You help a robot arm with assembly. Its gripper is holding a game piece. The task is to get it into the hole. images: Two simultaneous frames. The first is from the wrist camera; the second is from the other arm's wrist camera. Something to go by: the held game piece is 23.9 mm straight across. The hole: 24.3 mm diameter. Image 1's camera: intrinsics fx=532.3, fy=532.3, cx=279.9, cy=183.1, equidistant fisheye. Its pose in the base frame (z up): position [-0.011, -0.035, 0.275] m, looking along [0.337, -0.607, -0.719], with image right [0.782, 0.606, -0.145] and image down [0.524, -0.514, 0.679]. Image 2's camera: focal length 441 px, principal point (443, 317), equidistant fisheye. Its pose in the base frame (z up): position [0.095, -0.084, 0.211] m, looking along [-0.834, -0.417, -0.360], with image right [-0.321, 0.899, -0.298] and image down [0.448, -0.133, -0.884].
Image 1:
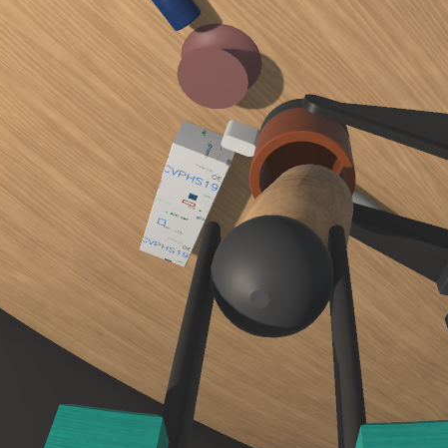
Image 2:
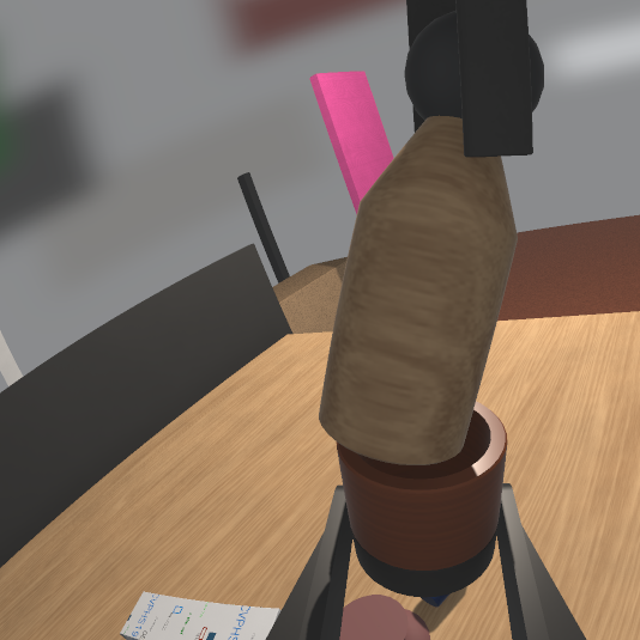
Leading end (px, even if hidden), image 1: (310, 206)
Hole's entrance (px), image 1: (302, 181)
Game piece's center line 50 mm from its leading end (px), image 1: (279, 262)
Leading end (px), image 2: (391, 428)
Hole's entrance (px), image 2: (421, 432)
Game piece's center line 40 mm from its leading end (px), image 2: (448, 180)
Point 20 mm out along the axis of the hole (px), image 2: (419, 327)
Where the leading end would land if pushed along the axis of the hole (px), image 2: (392, 447)
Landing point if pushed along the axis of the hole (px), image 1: (310, 200)

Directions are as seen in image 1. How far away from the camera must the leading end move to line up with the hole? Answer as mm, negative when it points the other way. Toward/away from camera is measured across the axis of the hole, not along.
-6

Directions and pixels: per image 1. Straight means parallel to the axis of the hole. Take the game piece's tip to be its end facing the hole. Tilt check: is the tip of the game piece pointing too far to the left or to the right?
right

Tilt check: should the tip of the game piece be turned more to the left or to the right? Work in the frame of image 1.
left

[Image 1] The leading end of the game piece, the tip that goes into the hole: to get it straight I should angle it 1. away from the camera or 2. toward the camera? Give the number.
2

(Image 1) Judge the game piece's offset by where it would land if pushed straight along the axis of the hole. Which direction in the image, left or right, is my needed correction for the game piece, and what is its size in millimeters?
Left, 2 mm

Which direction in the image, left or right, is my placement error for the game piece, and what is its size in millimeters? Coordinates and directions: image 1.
Right, 2 mm

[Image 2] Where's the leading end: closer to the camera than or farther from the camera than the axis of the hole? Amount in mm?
Closer, 4 mm
